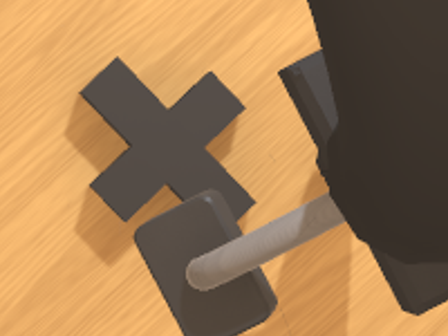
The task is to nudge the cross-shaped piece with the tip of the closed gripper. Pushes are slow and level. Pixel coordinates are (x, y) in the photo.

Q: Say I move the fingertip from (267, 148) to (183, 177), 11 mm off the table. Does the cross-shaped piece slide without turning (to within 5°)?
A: No.
